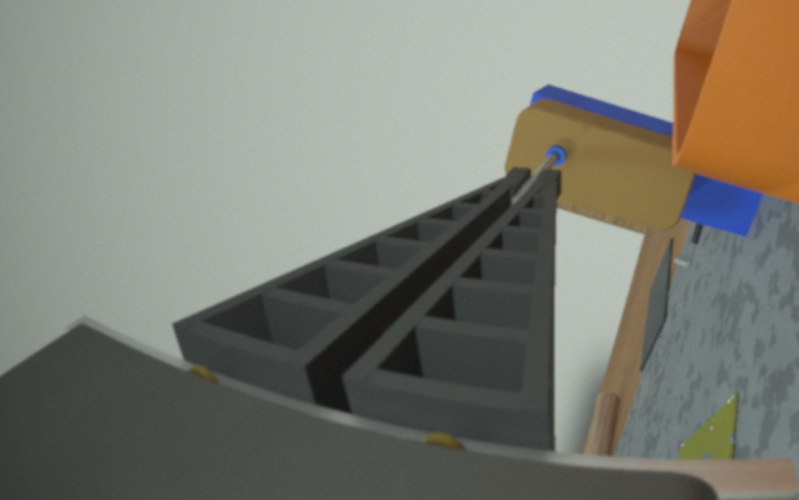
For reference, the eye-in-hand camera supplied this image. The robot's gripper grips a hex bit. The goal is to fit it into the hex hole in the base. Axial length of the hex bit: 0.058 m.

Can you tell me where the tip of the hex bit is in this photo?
(552, 158)
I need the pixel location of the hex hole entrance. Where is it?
(555, 156)
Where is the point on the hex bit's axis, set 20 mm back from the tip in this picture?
(542, 170)
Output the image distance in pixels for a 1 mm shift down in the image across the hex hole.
2.5
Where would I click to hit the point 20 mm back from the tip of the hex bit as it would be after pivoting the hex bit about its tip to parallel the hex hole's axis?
(542, 172)
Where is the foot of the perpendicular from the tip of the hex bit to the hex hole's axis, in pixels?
(552, 160)
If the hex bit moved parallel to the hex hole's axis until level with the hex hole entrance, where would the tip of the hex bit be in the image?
(555, 154)
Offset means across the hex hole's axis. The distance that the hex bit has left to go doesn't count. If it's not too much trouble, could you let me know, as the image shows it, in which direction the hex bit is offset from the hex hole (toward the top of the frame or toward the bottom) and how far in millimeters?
Toward the top of the frame, 0.9 mm
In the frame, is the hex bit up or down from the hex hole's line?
It's up from the line in the frame.
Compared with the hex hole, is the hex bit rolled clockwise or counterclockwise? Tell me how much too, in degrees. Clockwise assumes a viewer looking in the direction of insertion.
Can't tell exactly from this view: probably between 4 degrees clockwise and 34 degrees counterclockwise. A closer look or another angle would help.
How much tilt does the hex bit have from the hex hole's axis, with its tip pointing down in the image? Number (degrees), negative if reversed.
+1
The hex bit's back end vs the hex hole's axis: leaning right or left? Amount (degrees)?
0 degrees
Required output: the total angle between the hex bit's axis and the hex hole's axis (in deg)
1
